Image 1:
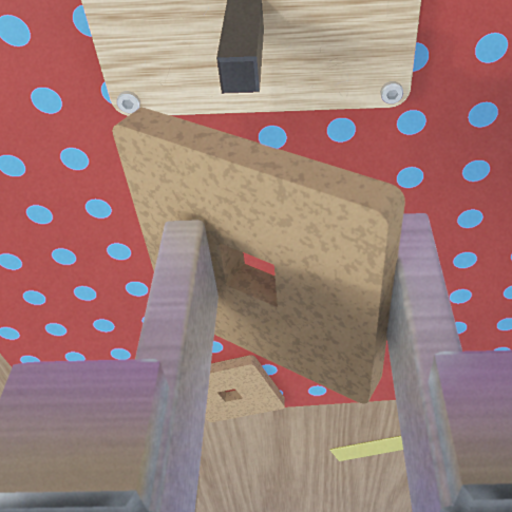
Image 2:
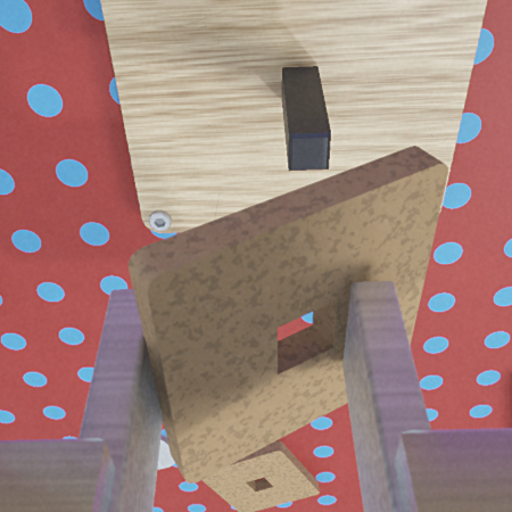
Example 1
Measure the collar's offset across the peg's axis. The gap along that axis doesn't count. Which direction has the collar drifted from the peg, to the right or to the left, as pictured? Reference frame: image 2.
It has drifted to the left.
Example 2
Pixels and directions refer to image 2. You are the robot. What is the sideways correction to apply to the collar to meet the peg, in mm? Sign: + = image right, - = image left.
+7 mm
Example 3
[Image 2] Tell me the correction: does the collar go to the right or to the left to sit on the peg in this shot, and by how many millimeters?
To the right, 7 millimeters
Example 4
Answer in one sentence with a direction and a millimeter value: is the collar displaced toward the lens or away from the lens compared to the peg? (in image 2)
It is displaced 4 mm toward the lens.
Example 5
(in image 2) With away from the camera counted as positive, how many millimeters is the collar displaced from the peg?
-4 mm
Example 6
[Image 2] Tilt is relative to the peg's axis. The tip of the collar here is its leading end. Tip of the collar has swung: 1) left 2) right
1
